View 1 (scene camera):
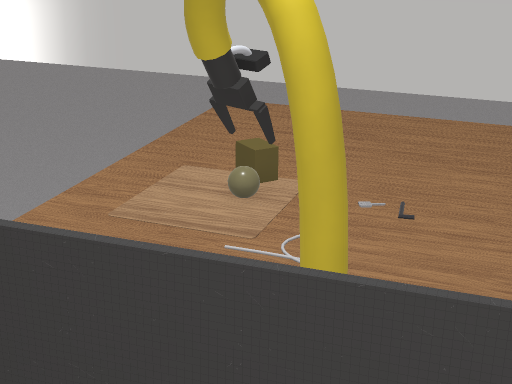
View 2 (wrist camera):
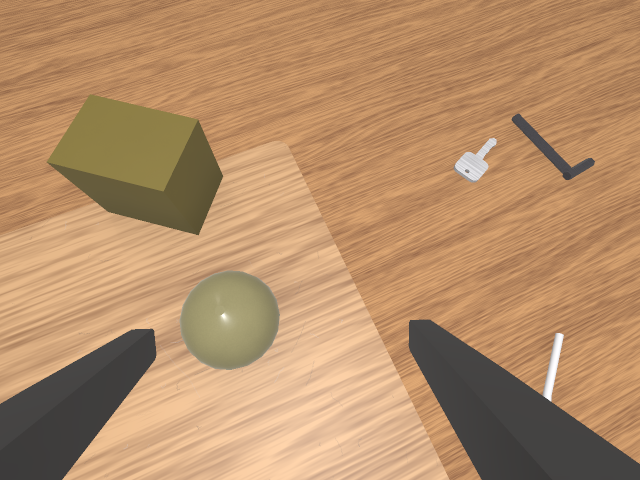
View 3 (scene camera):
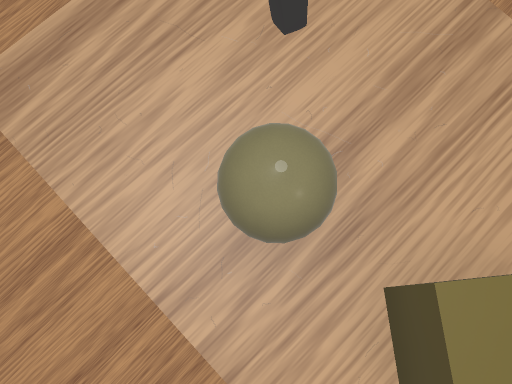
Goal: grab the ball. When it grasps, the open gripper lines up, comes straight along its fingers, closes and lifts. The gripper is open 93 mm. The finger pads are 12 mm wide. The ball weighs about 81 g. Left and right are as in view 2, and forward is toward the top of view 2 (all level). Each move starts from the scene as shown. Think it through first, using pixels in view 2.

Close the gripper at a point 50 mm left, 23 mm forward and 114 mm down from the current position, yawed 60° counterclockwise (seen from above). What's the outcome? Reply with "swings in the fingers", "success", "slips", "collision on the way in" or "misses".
Open fingertips: (185, 384) and (260, 262)
Their height above the table: 22 mm
Way in: clear.
The fingers overlap it by 43 mm from their tips.
Width at the pads: 63 mm
Once gripped, the pads press on it head-on.
Weight: about 81 g
Center of mass: (231, 318)
The pads can hold that.
Answer: success

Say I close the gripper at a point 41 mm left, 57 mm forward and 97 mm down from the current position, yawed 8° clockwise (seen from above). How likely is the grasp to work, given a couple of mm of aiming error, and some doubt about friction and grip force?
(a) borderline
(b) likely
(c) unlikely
Open fingertips: (168, 259) and (304, 273)
Their height above the table: 39 mm
Way in: clear.
The fingers overlap it by 27 mm from their tips.
They meet a corner or a slope.
That's too steep for friction to hold.
Answer: c

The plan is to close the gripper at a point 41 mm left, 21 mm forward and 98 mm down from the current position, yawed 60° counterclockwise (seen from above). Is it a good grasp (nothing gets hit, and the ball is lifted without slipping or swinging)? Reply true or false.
Open fingertips: (190, 388) and (269, 258)
Their height above the table: 38 mm
Way in: clear.
The fingers overlap it by 25 mm from their tips.
Width at the pads: 61 mm
Once gripped, the pads press on it about 15° from head-on.
Weight: about 81 g
Center of mass: (231, 318)
The pads can hold that.
Answer: true

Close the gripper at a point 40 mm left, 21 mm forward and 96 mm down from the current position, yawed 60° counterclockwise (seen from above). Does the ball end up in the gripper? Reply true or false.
Open fingertips: (191, 389) and (271, 258)
Their height above the table: 40 mm
Way in: clear.
The fingers overlap it by 23 mm from their tips.
Width at the pads: 60 mm
Once gripped, the pads press on it about 15° from head-on.
Weight: about 81 g
Center of mass: (231, 318)
The pads can hold that.
Answer: true

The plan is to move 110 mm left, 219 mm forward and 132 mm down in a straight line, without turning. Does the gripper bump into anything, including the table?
Path of the gripper's tip: (283, 338) to (184, 110)
Height above the table: 136 mm to 4 mm
After 130 mm, a finger hits the box at (140, 185).
Answer: Yes

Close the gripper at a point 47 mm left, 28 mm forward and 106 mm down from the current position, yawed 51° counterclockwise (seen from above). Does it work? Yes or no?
Open fingertips: (177, 370) and (271, 259)
Their height above the table: 30 mm
Way in: clear.
The fingers overlap it by 36 mm from their tips.
Width at the pads: 63 mm
Once gripped, the pads press on it head-on.
Weight: about 81 g
Center of mass: (231, 318)
The pads can hold that.
Answer: Yes
